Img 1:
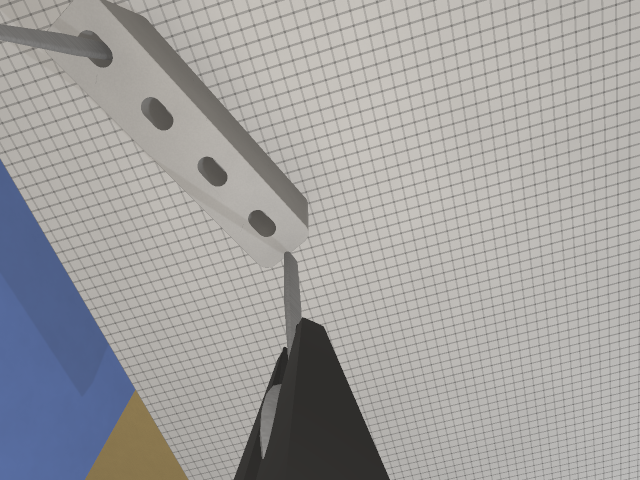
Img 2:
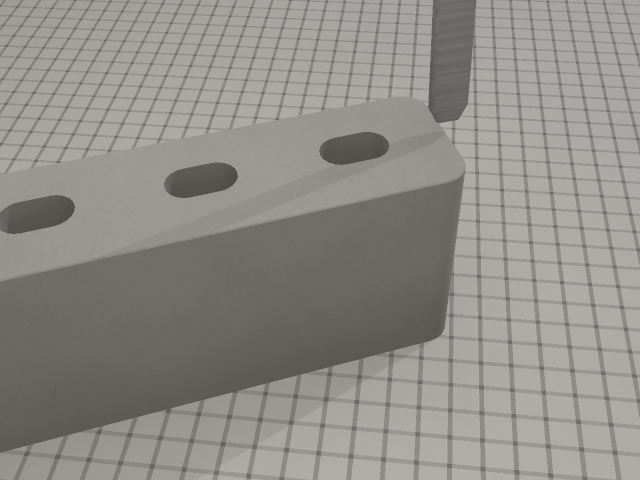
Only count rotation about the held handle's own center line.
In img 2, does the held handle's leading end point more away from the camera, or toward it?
Away
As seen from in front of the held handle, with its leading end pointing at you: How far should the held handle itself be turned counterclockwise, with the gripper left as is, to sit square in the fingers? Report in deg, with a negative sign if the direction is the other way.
-26.4
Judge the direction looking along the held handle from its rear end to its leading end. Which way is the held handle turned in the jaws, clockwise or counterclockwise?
Clockwise
